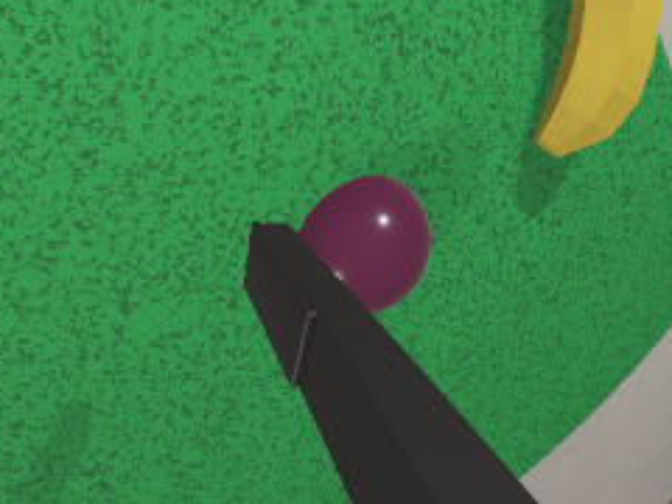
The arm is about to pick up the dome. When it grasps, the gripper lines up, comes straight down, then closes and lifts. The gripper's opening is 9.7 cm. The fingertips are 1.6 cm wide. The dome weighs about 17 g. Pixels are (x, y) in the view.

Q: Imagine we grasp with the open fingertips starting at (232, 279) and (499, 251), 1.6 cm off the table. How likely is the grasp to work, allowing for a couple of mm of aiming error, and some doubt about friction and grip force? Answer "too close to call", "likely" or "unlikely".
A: too close to call
